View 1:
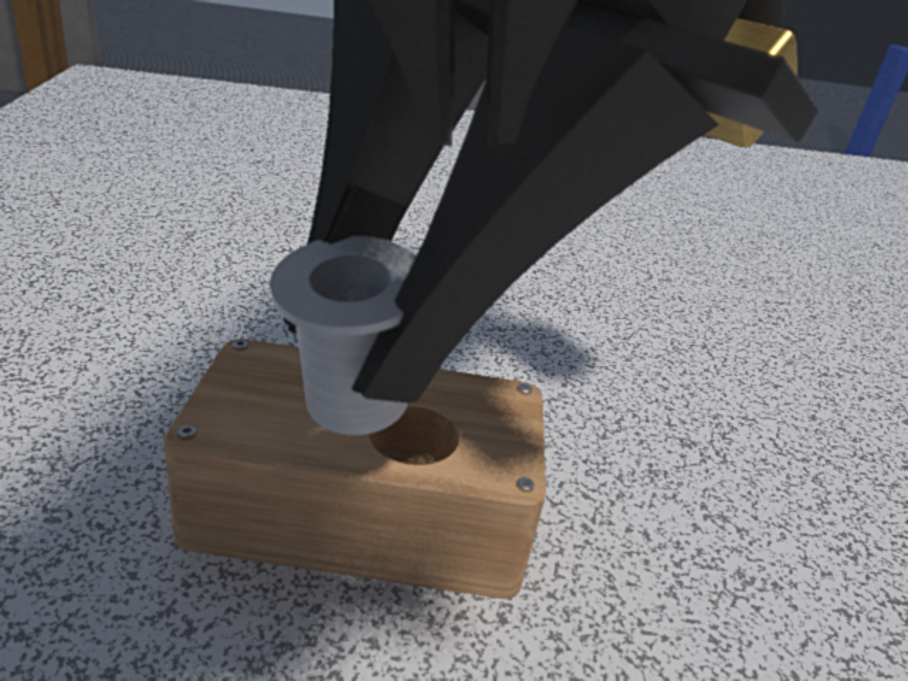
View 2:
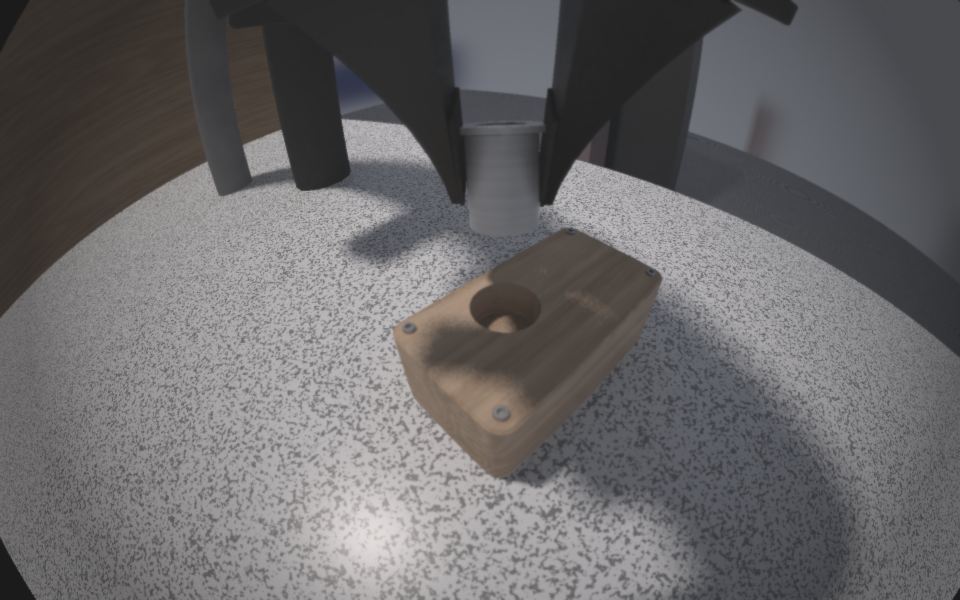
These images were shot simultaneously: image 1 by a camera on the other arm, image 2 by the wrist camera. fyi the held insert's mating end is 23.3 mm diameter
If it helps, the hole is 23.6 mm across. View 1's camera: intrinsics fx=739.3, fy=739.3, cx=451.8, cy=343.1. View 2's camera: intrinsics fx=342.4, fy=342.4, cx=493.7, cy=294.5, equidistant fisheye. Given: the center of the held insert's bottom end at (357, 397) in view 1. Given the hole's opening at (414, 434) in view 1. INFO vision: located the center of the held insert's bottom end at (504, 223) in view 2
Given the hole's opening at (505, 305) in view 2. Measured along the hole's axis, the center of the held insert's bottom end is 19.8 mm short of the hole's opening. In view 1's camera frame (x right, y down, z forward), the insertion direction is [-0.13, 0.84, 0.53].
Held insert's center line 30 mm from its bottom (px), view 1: (350, 291)
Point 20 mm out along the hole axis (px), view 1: (422, 371)
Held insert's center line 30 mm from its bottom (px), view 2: (501, 134)
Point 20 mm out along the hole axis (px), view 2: (506, 255)
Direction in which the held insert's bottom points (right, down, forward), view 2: [0.04, 0.85, 0.53]
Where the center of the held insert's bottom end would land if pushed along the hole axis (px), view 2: (503, 270)
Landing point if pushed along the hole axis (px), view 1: (352, 462)
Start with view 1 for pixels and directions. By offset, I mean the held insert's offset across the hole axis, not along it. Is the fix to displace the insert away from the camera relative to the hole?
Yes
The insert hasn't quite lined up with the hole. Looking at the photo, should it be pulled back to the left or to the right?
It should be pulled back to the right.
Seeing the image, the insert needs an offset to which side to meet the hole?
The right
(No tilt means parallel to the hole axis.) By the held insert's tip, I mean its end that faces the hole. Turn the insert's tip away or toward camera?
toward
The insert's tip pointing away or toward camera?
away
